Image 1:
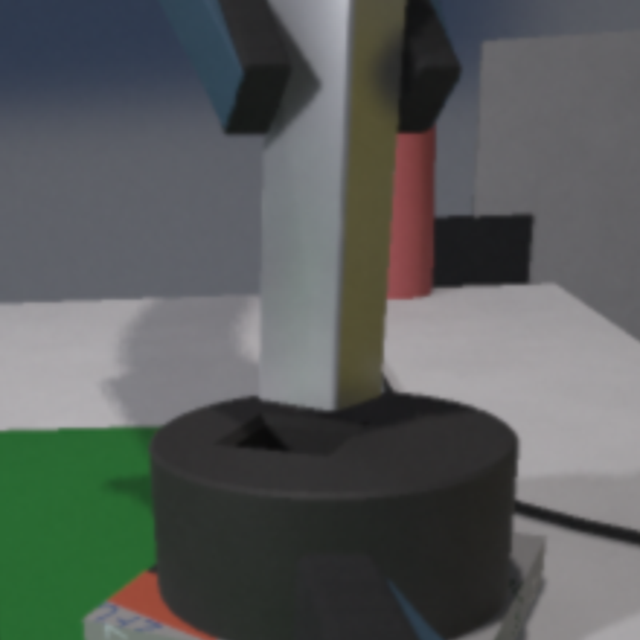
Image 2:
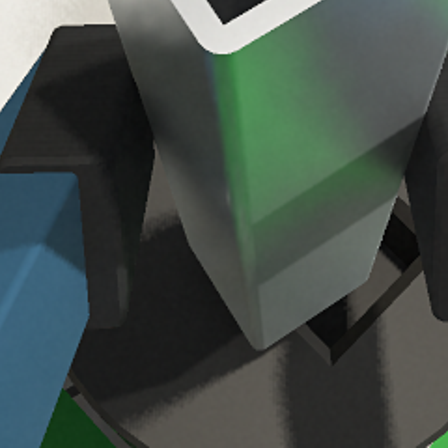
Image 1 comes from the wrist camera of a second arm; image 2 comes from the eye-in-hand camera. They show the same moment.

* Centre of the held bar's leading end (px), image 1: (320, 396)
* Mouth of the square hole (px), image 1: (292, 433)
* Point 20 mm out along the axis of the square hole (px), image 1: (291, 340)
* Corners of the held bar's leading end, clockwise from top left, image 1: (256, 398), (307, 382), (383, 394), (335, 411)
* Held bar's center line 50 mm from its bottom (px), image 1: (329, 151)
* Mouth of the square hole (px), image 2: (329, 242)
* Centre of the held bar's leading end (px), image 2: (278, 257)
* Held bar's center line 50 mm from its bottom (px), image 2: (276, 164)
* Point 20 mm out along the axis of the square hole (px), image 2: (341, 210)
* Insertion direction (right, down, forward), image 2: [-0.06, 0.41, 0.91]
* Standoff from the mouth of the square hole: 6 mm
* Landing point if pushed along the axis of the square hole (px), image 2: (276, 265)
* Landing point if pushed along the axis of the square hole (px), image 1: (320, 424)
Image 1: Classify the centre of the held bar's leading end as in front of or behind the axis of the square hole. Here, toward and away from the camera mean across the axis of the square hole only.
Behind
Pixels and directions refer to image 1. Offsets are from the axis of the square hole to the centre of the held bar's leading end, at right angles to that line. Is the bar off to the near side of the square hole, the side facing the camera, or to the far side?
far
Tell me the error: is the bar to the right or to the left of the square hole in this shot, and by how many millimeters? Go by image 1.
To the right, 6 millimeters
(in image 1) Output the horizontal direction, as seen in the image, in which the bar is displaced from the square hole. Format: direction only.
right
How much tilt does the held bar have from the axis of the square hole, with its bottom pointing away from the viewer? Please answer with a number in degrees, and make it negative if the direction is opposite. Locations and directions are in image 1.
-2
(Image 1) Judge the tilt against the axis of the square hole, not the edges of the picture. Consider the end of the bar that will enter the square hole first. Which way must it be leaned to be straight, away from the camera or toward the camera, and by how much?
Away from the camera, 2°
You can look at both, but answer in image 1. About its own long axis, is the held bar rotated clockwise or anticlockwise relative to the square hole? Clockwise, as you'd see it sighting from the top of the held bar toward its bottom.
Clockwise
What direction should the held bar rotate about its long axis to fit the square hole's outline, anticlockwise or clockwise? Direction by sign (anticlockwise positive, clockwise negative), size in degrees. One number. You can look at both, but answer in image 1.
12
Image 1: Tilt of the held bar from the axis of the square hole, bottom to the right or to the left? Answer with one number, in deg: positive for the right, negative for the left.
-2
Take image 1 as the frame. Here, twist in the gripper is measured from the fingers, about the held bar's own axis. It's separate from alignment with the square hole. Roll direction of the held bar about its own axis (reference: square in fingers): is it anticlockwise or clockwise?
Anticlockwise
